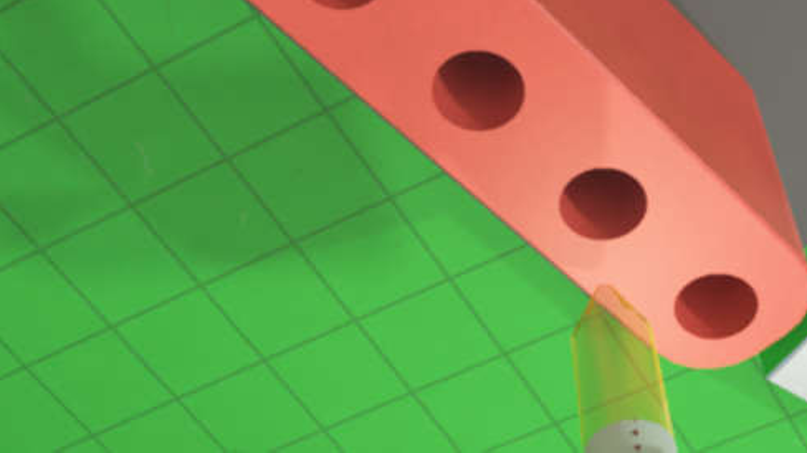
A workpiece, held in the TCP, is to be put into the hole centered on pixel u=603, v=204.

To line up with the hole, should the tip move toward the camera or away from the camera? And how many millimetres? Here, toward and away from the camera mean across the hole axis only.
Toward, 12.3 mm
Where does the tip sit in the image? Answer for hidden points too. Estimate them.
(604, 291)
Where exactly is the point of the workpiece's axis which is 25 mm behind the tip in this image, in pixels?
(625, 422)
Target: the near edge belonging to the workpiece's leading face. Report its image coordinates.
(604, 283)
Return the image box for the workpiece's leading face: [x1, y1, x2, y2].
[595, 283, 614, 299]
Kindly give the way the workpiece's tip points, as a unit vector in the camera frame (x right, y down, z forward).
[-0.06, -0.43, 0.90]
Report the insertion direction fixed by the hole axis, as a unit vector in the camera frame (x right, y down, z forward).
[0.00, -0.44, 0.90]
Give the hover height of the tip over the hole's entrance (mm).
3.9 mm
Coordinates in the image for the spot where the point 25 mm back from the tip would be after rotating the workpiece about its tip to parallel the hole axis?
(614, 425)
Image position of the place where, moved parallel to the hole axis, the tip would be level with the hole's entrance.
(603, 273)
